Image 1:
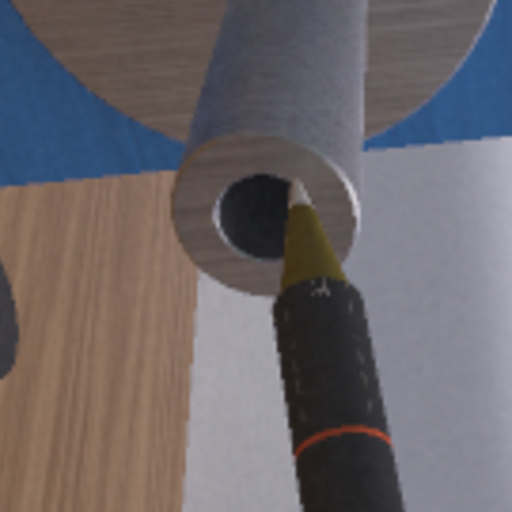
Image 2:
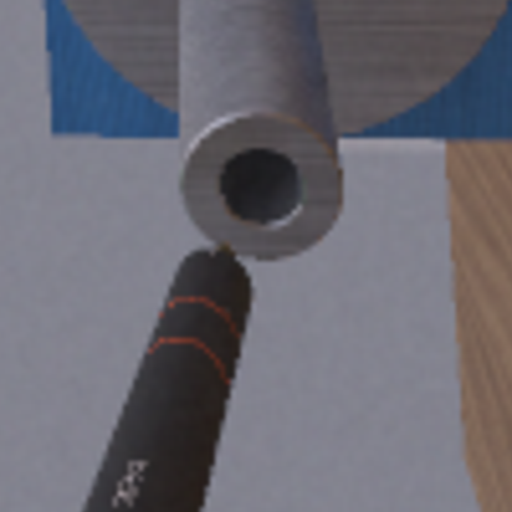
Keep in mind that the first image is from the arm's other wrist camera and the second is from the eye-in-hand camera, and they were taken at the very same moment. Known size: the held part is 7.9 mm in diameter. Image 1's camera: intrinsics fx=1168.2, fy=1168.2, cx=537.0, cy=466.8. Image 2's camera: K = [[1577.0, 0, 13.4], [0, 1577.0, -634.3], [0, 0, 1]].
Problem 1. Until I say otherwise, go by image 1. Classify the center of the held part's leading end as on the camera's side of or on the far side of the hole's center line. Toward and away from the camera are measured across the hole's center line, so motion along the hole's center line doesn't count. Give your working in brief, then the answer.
Image 1: leading end at (296, 181), hole at (266, 219)
Image 2: leading end at (227, 245), hole at (261, 188)
Let g be the gap along the axis, d the offset away from image 1's camera, and s the offset to the right in image 1
s ≈ 2.2 mm
In image 1 it looks -3.9 mm out along the axis: 0.48 g + 0.88 d - 0.02 s = -3.9
In image 2 it looks 5.4 mm out along the axis: 0.58 g - 0.76 d - 0.29 s = 5.4
Solving: g = 2.7 mm, d = -5.9 mm
Answer: camera's side

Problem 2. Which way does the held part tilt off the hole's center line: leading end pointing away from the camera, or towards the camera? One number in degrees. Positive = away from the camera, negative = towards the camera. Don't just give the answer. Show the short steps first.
Leading end at (296, 181)
30 mm back along its center line: (343, 456)
If it were straight, that would be at (272, 368)
The difference has a component of 93.7 px away from the camera
At about 10.31 px/mm, that's 93.7 / 10.31 = 9.1 mm
Its tail end leans asin(9.1 / 30) = 18° that way, so its leading end points towards the camera
Answer: -18

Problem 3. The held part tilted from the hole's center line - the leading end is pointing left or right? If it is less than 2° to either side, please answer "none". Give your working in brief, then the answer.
Leading end at (296, 181)
30 mm back along its center line: (343, 456)
If it were straight, that would be at (272, 368)
The difference has a component of 87.1 px right
At about 13.2 px/mm, that's 87.1 / 13.2 = 6.6 mm
Its tail end leans asin(6.6 / 30) = 13° that way, so its leading end points left
Answer: left

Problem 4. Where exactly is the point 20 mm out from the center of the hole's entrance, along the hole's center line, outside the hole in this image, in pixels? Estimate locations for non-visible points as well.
(248, 333)

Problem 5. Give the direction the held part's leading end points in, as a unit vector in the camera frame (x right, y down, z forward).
[-0.23, -0.85, 0.47]

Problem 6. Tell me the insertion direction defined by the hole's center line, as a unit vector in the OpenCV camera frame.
[-0.10, -0.64, 0.76]

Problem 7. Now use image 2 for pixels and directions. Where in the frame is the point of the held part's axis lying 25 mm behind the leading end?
(201, 327)

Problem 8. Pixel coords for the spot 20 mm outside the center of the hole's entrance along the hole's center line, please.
(272, 321)

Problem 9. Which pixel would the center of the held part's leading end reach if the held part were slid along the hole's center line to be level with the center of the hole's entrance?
(226, 228)

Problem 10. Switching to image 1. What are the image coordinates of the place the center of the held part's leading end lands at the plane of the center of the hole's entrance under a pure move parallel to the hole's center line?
(297, 169)

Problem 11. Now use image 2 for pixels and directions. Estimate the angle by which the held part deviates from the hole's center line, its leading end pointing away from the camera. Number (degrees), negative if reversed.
+21

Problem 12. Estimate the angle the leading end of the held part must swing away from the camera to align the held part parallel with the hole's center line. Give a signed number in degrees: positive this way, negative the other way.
-21
